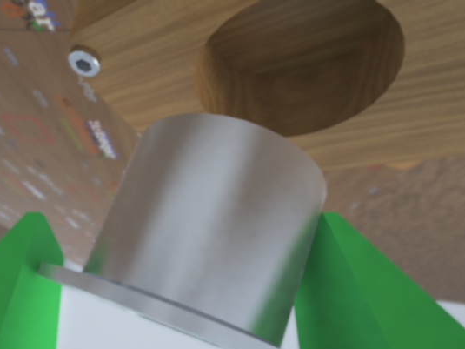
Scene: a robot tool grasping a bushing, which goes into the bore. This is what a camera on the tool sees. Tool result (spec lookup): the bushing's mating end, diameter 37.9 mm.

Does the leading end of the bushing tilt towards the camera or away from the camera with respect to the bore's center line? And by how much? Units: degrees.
4 deg away
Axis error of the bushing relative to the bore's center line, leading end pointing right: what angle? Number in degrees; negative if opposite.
12
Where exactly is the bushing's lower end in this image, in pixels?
(224, 179)
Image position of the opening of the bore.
(286, 83)
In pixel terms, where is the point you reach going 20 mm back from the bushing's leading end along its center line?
(191, 269)
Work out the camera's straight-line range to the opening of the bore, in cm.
8.2 cm
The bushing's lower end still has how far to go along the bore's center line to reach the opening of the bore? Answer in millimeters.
22.6 mm
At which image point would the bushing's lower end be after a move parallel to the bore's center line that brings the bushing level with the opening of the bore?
(236, 83)
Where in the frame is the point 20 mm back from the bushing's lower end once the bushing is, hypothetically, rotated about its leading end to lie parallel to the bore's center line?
(212, 275)
